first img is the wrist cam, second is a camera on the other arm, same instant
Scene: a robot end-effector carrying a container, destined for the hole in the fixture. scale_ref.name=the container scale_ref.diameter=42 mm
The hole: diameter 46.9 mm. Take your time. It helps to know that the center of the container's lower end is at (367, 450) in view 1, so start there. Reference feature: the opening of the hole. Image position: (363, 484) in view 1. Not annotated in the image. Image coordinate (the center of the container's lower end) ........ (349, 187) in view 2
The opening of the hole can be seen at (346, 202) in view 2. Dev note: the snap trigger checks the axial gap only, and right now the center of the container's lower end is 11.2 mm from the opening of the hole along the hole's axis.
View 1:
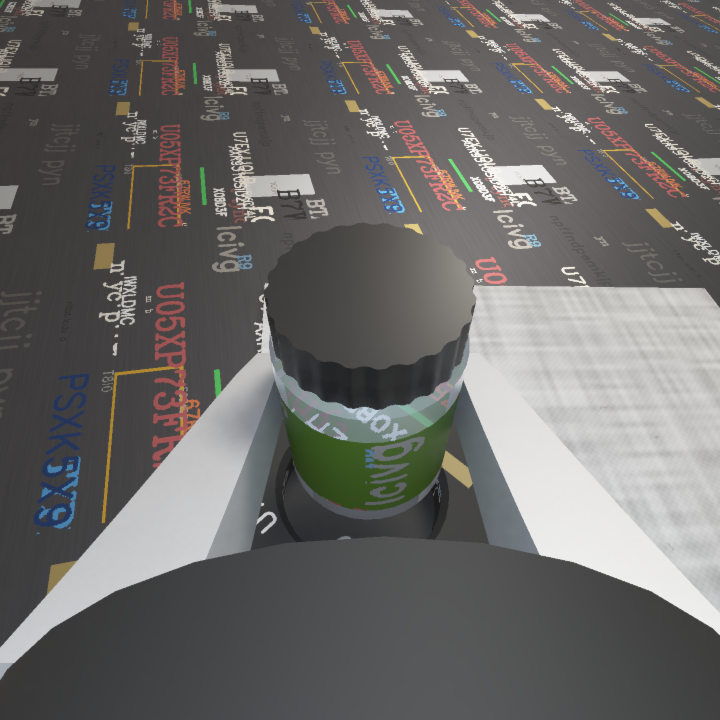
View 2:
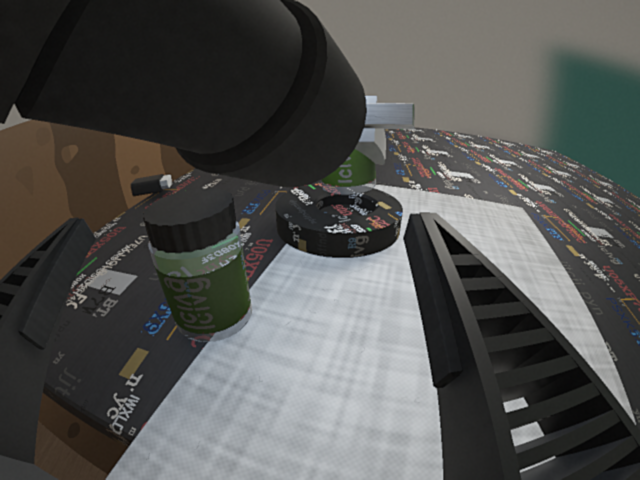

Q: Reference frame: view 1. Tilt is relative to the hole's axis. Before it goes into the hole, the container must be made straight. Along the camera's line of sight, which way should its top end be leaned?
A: Away from the camera
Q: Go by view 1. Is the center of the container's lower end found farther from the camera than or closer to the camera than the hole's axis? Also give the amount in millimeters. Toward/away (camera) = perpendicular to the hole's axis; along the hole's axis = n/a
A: farther, 4.7 mm
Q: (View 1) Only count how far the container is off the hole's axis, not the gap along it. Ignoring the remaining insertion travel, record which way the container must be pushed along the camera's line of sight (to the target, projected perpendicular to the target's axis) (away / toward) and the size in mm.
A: Toward, 4.7 mm
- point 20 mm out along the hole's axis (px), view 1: (370, 448)
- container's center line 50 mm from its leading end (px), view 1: (369, 331)
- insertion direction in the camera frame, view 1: [-0.09, 0.65, 0.75]
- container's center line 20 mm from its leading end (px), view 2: (347, 162)
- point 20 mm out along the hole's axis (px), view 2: (347, 178)
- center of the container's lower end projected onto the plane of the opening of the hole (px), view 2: (348, 200)
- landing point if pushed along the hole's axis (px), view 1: (363, 469)
